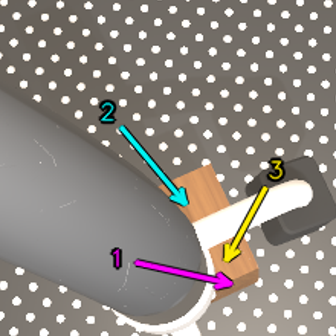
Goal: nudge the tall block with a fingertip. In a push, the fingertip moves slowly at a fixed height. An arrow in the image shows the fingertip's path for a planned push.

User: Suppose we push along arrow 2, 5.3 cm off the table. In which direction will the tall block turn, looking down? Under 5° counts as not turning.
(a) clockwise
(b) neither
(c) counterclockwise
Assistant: b
